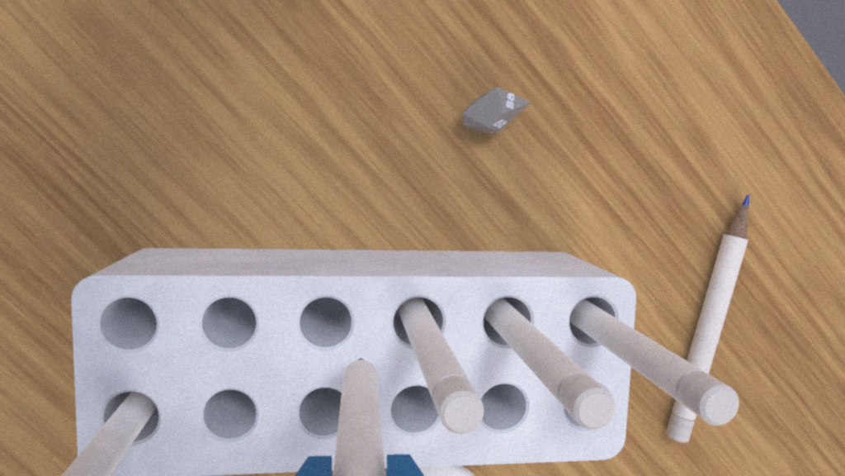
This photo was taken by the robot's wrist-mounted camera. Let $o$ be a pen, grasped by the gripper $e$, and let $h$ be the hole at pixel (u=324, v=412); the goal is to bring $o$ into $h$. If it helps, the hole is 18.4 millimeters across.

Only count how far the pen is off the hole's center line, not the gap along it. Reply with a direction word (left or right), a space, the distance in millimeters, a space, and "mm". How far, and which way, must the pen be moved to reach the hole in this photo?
left 13.4 mm
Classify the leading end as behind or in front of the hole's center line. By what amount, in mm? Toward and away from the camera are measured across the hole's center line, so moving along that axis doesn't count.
in front, 21.8 mm
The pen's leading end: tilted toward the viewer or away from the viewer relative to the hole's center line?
away
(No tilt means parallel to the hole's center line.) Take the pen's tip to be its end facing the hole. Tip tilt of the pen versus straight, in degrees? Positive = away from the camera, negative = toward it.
+4°
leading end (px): (360, 359)
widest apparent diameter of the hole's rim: 51 px
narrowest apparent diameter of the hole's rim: 48 px
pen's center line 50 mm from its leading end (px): (360, 408)
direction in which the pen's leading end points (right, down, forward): [-0.09, -0.06, 0.99]
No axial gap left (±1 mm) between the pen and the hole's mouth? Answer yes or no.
no
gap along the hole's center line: 6.9 mm
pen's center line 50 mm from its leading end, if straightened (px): (368, 419)
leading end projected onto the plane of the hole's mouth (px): (360, 352)
